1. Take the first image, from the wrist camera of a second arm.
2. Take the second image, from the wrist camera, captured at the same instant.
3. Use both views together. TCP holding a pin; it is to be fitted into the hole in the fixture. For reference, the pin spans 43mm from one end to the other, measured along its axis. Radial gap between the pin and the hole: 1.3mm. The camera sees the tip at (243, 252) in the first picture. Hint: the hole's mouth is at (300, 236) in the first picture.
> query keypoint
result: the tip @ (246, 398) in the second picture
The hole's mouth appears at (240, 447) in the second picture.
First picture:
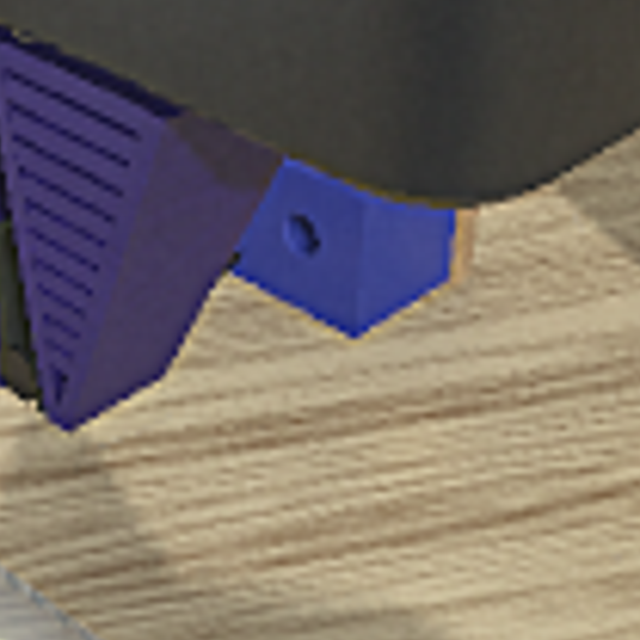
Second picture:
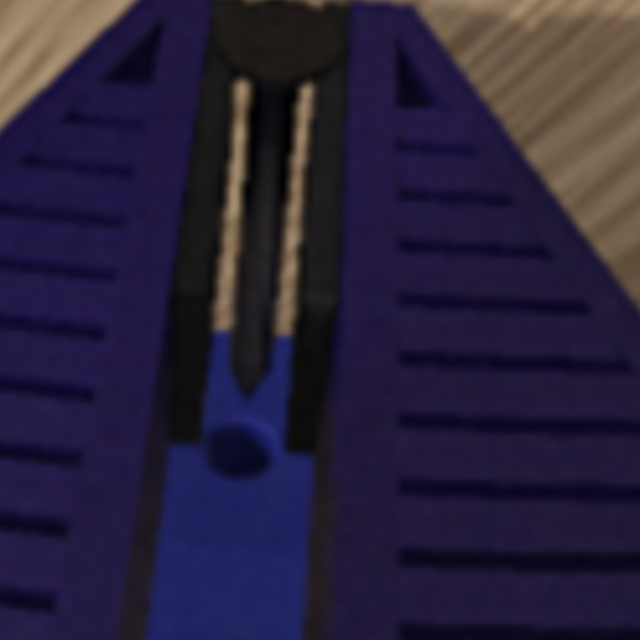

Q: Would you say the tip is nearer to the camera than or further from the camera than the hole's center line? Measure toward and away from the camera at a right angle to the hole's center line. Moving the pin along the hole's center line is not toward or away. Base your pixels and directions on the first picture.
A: nearer
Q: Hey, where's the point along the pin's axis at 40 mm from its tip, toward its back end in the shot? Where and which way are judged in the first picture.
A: (32, 366)
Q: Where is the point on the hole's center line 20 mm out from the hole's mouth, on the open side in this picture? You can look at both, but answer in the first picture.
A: (207, 288)
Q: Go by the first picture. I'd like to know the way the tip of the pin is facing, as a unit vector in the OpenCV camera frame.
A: [0.73, -0.42, 0.53]
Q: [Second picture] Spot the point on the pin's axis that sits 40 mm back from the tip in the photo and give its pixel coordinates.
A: (276, 64)
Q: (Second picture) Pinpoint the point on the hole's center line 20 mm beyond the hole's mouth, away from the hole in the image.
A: (250, 321)
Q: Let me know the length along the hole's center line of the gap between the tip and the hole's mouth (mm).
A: 12 mm
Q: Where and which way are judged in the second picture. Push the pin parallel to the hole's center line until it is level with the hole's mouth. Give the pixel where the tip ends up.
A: (241, 470)
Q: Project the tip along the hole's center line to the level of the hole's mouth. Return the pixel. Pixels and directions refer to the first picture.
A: (299, 220)
